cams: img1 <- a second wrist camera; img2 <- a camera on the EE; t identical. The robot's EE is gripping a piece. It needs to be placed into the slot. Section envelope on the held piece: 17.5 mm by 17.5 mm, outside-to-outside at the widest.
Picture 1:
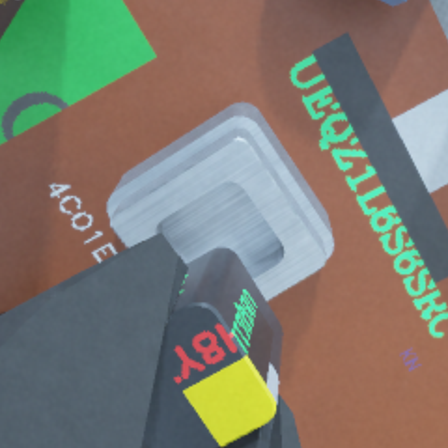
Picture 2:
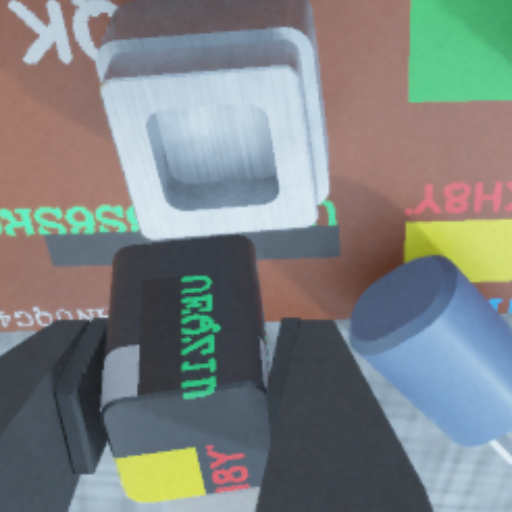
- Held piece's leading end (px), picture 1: [209, 317]
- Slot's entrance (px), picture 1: [220, 242]
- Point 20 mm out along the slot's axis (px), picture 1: [214, 284]
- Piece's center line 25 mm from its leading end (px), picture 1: [183, 387]
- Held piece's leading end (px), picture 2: [192, 291]
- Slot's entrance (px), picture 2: [215, 159]
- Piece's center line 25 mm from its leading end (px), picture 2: [194, 439]
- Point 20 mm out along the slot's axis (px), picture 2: [203, 237]
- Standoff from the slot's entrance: 31.8 mm
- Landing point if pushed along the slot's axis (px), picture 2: [212, 158]
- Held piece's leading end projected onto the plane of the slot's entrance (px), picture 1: [220, 244]
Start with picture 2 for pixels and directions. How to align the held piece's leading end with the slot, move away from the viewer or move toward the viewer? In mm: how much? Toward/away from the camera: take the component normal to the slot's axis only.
Away, 0.1 mm
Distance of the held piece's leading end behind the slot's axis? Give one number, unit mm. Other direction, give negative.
-0.1
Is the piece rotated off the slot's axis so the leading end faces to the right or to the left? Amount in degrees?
Left, 6°
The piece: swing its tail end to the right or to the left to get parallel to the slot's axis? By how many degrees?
Left, 6°
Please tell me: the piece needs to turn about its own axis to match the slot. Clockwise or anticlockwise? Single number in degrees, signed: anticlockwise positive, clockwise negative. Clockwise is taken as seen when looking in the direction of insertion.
3
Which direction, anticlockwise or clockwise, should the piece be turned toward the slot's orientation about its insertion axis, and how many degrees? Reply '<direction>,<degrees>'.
anticlockwise,3
